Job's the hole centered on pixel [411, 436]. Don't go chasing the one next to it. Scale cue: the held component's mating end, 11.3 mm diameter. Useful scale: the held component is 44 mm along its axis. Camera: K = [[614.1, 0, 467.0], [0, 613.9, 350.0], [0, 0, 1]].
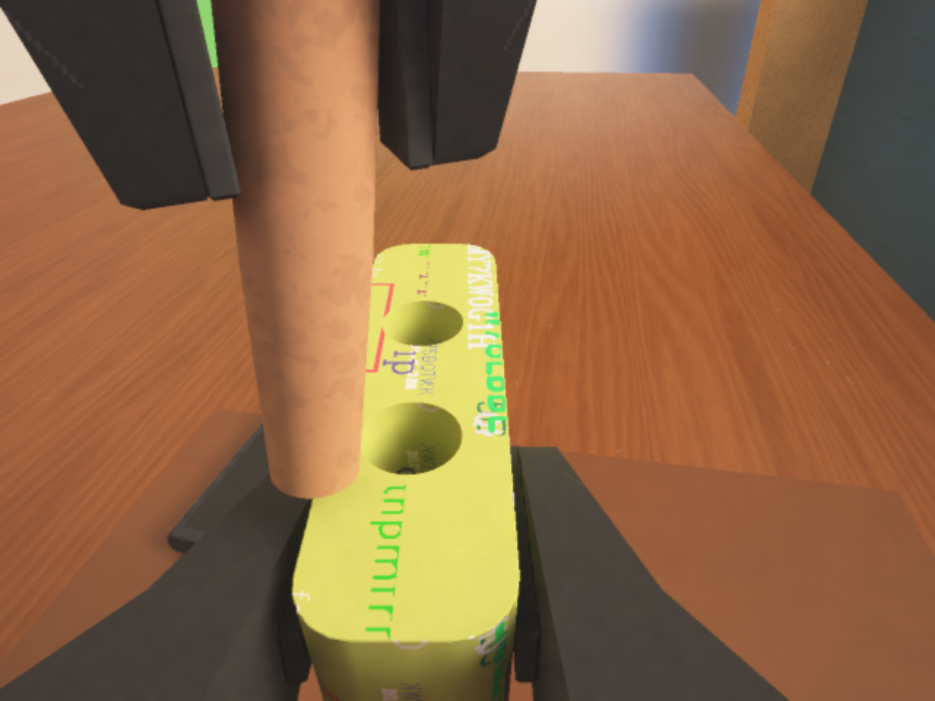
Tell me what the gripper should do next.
Swing the held component's back end 7° to the left and 8° nearer to the camera, pivoting on its tip. Shift the held component 10.8 mm to the right and 5.7 mm further from the camera. Then push it straight in.
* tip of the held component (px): x=315, y=469
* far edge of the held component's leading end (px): x=314, y=443
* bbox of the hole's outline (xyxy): [359, 402, 461, 474]
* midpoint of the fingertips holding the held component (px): x=317, y=169
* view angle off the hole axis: 46°
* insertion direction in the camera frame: [0.00, 0.80, 0.59]
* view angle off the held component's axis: 52°
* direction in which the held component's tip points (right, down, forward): [-0.08, 0.89, 0.46]
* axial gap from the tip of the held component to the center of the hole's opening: 3.0 mm
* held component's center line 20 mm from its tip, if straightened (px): x=281, y=307
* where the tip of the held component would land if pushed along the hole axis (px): x=319, y=488
